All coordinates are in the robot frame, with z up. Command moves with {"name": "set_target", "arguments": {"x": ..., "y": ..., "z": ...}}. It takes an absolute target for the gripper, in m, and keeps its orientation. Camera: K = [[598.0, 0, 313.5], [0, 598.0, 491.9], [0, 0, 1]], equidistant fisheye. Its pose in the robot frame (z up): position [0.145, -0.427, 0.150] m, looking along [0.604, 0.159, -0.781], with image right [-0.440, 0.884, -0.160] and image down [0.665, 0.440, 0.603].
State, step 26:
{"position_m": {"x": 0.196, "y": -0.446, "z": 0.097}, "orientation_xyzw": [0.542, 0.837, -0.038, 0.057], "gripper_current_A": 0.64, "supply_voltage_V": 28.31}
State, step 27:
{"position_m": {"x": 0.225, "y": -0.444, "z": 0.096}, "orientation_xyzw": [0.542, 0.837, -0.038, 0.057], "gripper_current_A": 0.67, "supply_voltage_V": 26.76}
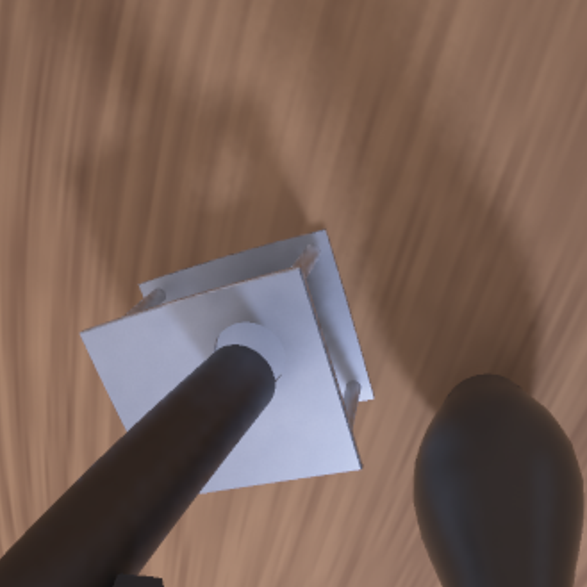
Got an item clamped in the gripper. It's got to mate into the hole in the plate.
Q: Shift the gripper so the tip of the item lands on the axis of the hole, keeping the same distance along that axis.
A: {"name": "set_target", "arguments": {"x": 0.222, "y": -0.445, "z": 0.096}}
